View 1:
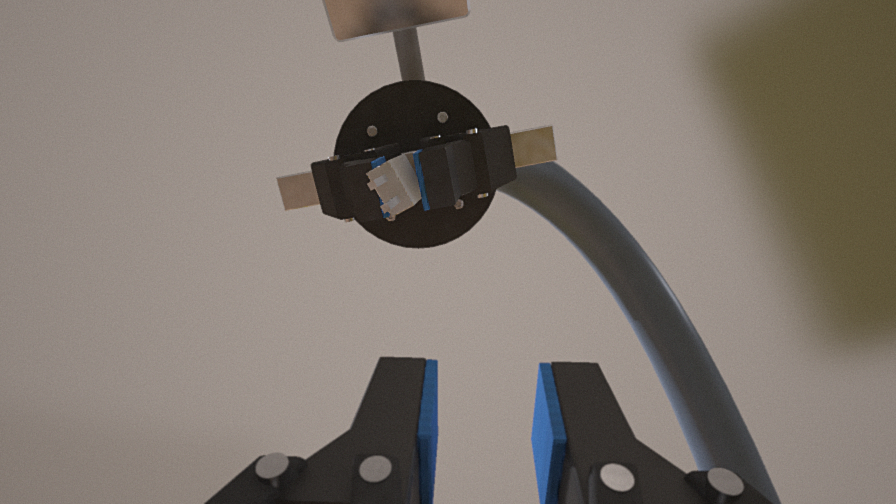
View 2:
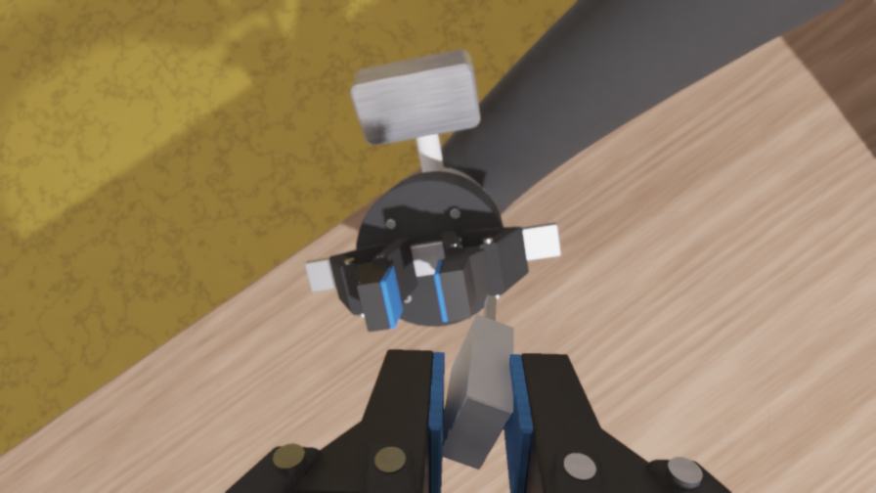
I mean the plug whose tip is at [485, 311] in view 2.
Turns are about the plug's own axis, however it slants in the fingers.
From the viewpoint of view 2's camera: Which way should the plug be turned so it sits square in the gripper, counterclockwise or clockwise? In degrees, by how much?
19° counterclockwise
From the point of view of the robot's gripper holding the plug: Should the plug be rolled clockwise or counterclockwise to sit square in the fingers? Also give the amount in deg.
19° counterclockwise
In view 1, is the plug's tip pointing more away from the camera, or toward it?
toward
